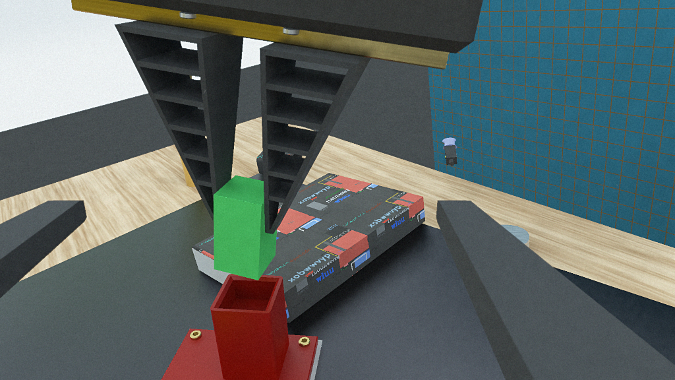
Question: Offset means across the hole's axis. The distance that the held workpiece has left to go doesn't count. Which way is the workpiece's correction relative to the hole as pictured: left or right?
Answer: Left
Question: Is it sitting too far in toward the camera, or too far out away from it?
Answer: Too far out away from it
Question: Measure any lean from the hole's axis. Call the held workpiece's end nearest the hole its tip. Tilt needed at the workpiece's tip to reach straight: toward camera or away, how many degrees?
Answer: Toward, 3°
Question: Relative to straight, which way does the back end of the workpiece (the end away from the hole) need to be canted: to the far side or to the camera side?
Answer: Far side
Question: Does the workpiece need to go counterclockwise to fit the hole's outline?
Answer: Yes
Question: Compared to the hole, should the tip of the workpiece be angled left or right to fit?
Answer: Right.
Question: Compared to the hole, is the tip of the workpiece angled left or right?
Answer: Left.
